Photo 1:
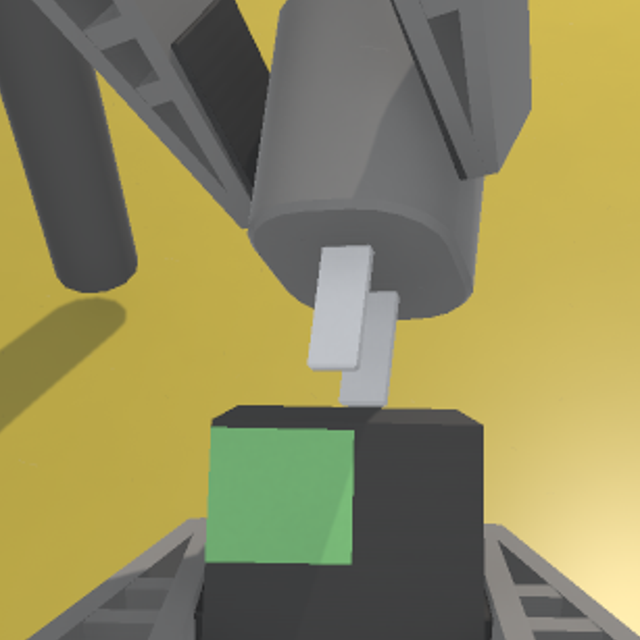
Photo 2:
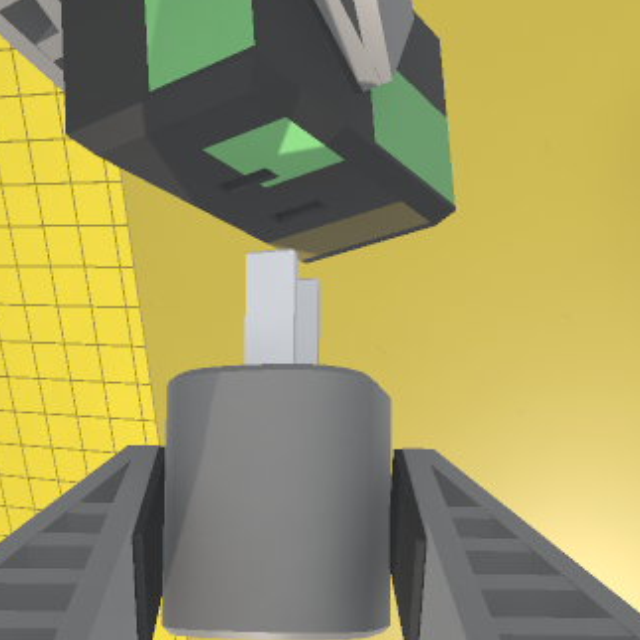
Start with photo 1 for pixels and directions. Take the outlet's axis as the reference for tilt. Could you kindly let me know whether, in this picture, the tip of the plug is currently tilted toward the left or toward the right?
The tip is tilted toward the left.
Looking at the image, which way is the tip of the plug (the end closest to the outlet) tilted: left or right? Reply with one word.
left
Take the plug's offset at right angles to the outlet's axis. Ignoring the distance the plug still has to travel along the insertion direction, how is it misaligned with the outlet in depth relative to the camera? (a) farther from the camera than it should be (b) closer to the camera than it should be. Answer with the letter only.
b
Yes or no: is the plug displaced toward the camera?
Yes
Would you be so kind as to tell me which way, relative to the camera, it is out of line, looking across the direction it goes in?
Toward the camera
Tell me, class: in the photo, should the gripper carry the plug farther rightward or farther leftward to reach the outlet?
It should carry it farther rightward.
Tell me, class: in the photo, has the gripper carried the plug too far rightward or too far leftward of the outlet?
It has carried it too far leftward.
